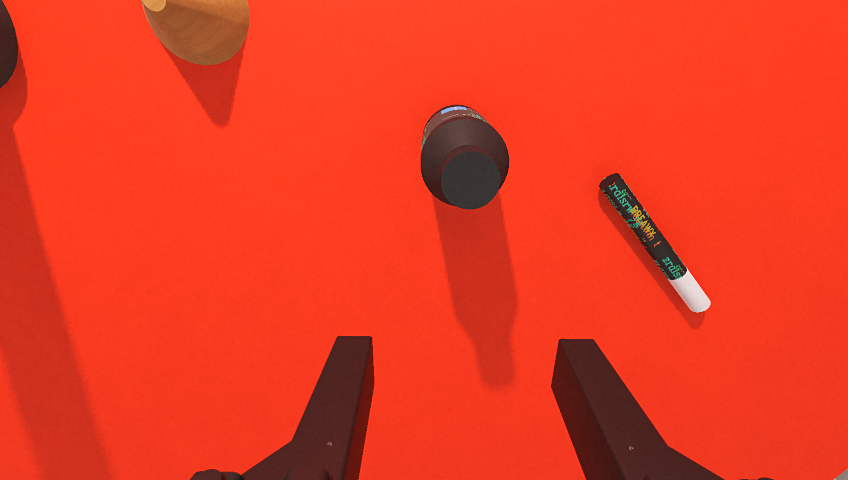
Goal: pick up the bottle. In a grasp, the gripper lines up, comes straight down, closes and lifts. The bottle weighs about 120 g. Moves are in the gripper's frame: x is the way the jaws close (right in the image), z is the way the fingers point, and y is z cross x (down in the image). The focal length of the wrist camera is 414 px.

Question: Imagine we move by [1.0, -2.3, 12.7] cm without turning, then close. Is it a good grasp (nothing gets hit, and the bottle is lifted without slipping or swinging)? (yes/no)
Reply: yes
